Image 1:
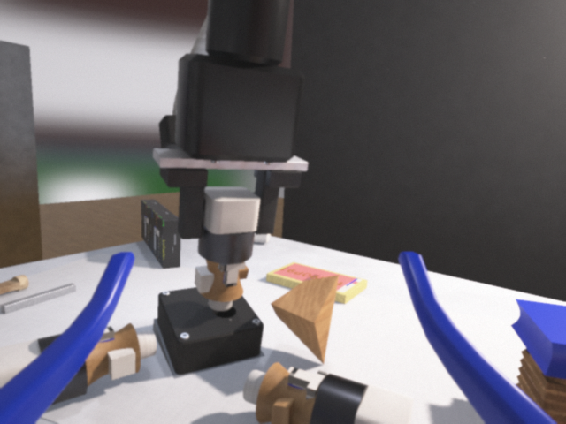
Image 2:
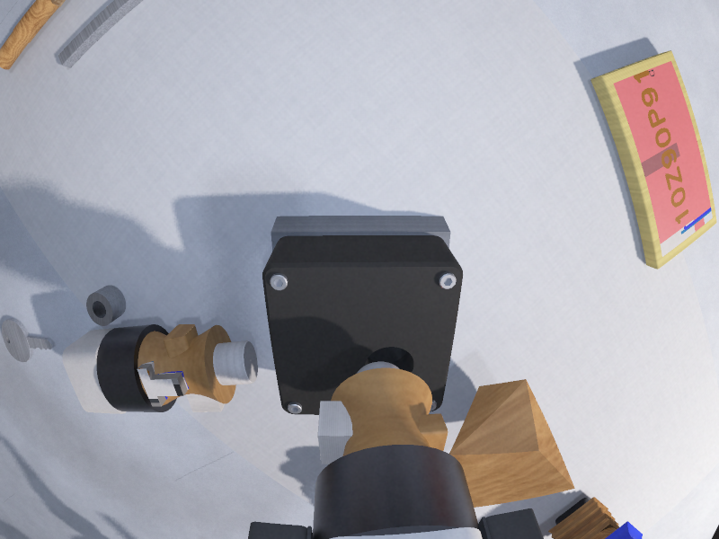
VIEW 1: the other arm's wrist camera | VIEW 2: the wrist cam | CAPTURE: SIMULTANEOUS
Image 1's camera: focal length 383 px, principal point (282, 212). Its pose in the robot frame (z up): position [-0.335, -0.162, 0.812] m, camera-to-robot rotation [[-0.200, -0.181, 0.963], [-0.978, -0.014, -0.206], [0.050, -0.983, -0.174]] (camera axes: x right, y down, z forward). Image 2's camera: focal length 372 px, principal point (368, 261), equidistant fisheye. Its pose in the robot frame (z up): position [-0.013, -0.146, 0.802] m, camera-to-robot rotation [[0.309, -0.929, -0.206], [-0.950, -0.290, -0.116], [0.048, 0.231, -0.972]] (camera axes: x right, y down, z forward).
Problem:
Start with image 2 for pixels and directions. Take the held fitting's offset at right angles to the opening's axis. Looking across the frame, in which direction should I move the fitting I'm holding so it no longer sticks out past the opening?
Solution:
To the right.
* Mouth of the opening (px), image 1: (224, 311)
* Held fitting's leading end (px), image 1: (220, 304)
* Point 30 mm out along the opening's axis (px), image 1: (228, 274)
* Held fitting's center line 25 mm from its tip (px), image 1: (223, 273)
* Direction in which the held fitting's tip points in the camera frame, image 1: [-0.13, 0.94, 0.32]
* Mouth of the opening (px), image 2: (389, 366)
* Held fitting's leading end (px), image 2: (378, 379)
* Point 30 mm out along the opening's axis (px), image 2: (399, 431)
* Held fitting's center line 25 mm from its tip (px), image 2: (385, 437)
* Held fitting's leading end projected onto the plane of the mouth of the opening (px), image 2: (377, 367)
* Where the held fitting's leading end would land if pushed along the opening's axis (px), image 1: (219, 312)

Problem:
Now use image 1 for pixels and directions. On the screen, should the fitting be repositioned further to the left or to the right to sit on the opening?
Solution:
It should be repositioned further to the right.
